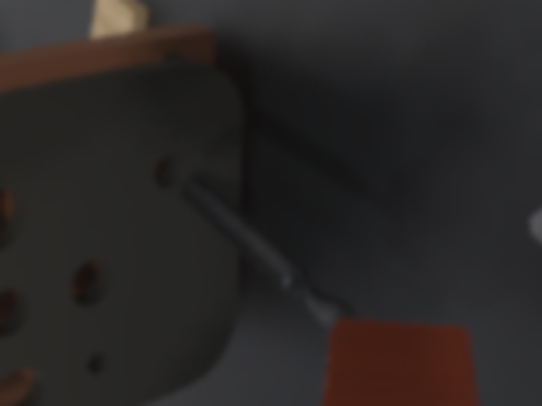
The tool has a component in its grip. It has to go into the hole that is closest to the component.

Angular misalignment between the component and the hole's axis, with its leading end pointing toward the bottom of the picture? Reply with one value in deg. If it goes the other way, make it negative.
-9

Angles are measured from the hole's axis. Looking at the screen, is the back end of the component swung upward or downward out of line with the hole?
downward
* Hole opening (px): [169, 171]
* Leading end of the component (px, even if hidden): [190, 187]
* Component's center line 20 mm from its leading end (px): [248, 238]
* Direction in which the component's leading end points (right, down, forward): [-0.68, -0.53, 0.51]
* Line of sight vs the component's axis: 45°
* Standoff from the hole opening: 7.5 mm
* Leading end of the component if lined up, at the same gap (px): [190, 183]
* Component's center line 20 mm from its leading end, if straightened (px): [254, 222]
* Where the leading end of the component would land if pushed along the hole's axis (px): [169, 175]
